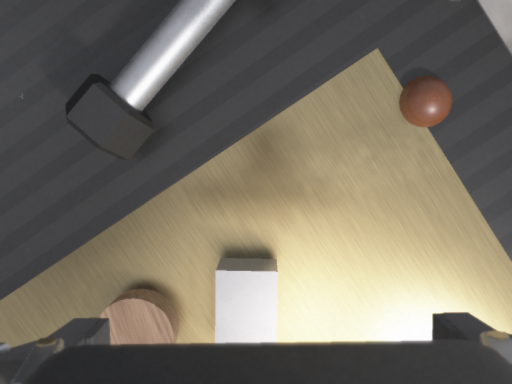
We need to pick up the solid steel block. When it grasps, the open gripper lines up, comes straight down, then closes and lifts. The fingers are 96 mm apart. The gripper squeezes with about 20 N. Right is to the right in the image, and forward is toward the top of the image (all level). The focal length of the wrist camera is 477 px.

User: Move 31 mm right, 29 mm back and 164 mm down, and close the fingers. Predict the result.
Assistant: A finger hits the solid steel block on the way in.

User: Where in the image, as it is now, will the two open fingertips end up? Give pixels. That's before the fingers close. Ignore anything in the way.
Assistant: [240, 279] and [389, 276]

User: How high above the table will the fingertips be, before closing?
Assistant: 14 mm

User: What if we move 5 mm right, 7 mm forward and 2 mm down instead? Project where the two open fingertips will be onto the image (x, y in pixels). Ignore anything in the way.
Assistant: [129, 315] and [448, 310]

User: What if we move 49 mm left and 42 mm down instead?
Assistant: [21, 293] and [266, 289]

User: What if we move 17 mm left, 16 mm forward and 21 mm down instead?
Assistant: [78, 266] and [359, 261]
